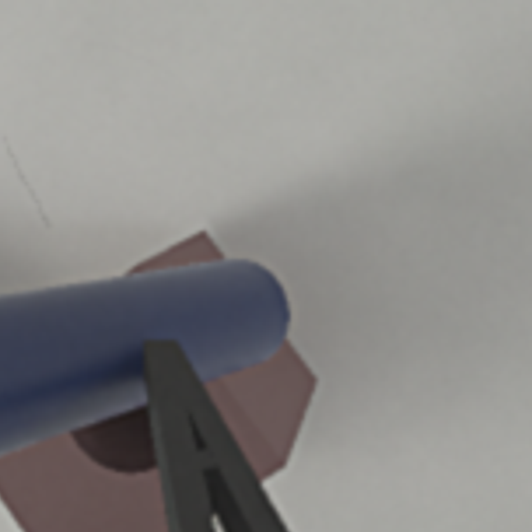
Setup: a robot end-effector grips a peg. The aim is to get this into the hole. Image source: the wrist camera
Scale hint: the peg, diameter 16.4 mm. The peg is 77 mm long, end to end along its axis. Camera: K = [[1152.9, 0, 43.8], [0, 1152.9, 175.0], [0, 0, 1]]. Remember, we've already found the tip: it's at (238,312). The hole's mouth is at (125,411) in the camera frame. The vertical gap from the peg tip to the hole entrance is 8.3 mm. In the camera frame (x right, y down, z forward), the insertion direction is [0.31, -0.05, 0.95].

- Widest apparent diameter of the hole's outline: 129 px
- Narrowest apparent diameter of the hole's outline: 118 px
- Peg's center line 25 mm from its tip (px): (161,331)
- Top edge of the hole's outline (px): (125,348)
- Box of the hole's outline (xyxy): [64, 348, 188, 473]
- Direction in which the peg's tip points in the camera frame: [0.55, -0.01, 0.83]
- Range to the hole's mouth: 19.3 cm
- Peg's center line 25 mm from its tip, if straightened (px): (210,342)
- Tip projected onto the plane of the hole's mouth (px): (246,303)

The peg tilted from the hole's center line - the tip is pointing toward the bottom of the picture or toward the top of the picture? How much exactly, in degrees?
2.1° down

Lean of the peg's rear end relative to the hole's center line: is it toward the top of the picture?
Yes

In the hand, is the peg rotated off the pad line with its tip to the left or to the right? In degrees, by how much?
33.0° right

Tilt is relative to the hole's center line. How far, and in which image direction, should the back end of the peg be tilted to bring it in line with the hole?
15.6° to the right

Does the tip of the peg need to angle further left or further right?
Further left

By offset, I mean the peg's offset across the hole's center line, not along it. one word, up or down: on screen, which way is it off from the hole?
up

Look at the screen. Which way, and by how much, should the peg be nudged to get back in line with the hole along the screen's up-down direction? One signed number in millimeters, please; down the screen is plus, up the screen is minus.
+18.7 mm
